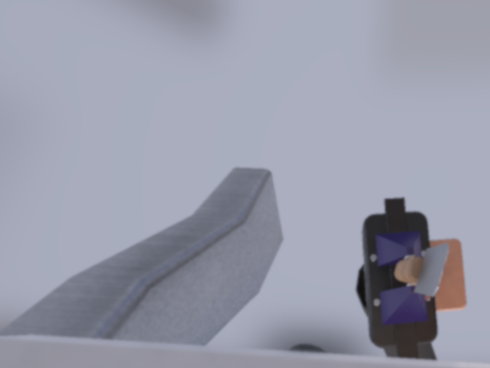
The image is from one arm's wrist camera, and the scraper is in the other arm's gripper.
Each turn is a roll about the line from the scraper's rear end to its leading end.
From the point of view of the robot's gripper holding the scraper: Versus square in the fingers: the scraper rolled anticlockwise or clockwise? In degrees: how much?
21° anticlockwise

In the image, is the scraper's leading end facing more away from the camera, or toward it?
Toward
